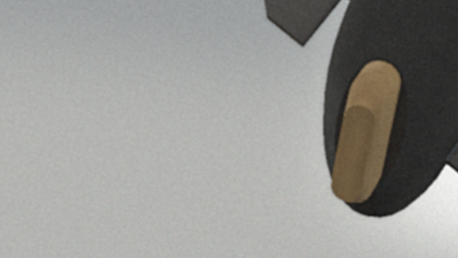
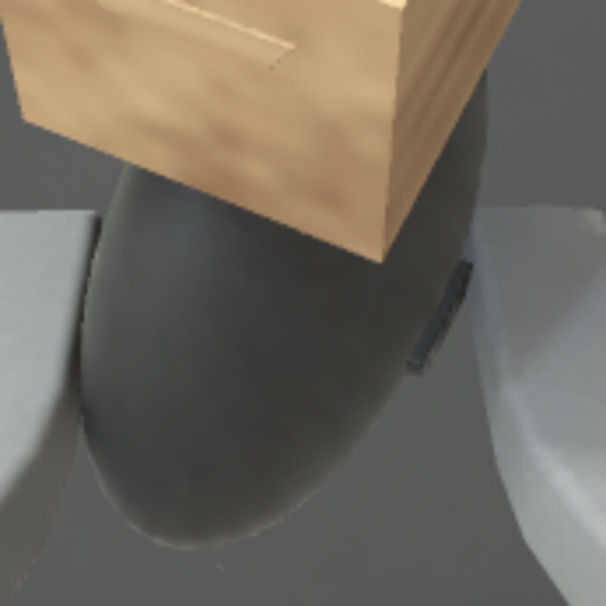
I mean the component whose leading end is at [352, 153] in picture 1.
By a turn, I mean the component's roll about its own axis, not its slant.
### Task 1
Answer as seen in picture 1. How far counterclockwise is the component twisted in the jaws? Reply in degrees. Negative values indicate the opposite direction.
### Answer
+26
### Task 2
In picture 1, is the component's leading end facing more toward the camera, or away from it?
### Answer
toward
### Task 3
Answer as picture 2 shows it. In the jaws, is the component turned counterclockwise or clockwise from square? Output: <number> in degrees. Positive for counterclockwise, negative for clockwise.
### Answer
-26
